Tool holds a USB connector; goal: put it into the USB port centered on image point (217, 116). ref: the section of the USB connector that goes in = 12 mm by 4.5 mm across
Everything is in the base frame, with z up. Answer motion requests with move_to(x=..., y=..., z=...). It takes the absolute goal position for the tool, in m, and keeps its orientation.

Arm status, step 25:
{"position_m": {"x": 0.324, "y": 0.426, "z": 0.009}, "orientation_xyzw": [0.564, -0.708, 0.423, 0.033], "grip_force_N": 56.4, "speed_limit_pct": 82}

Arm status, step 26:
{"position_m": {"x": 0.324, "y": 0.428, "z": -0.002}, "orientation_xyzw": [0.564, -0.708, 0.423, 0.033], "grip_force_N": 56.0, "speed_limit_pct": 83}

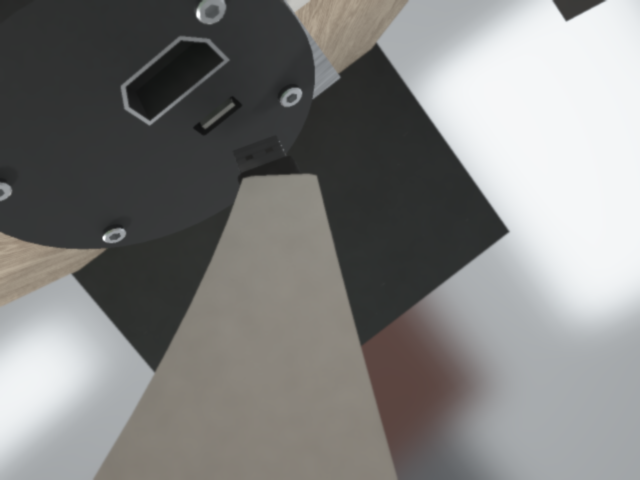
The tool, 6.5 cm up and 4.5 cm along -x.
move_to(x=0.279, y=0.428, z=0.063)
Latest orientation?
[0.564, -0.708, 0.423, 0.033]
